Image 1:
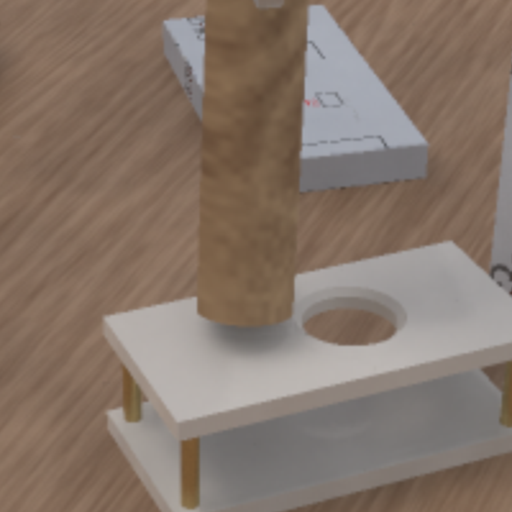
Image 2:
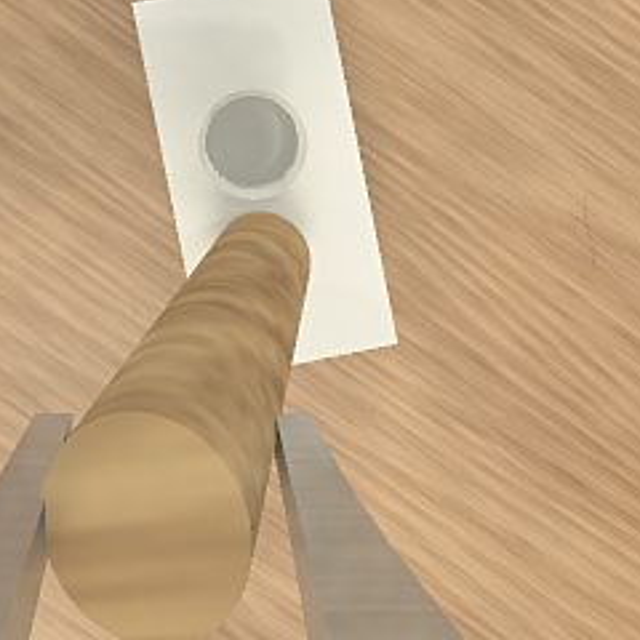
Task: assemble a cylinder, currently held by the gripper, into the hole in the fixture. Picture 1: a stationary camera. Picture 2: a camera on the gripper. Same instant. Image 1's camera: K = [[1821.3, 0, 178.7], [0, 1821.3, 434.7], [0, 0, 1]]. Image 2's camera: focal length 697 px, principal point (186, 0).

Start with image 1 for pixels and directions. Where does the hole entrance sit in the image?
(350, 315)
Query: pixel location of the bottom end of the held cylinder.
(244, 311)
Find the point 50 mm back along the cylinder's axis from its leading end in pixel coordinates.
(252, 117)
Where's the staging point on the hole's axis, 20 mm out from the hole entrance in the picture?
(354, 248)
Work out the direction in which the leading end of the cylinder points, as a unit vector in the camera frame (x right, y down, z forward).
[-0.03, 0.93, 0.37]
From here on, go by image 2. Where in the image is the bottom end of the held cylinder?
(262, 260)
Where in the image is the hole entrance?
(253, 144)
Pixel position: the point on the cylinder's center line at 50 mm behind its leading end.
(229, 335)
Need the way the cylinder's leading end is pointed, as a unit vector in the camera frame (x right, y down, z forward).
[0.23, 0.08, 0.97]
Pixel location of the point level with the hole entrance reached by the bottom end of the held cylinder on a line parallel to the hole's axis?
(260, 251)
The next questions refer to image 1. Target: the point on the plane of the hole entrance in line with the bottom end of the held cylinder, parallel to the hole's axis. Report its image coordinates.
(244, 331)
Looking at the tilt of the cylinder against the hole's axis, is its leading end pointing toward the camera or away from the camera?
toward
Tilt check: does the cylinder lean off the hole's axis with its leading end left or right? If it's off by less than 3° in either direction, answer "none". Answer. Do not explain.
none
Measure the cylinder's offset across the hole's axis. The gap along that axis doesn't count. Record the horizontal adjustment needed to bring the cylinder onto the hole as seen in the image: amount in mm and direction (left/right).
27.3 mm right
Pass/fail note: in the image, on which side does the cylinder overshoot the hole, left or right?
Left
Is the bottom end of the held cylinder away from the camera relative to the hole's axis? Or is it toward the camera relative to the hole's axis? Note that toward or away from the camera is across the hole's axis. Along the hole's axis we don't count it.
toward
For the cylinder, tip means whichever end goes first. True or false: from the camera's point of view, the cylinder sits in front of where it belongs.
True
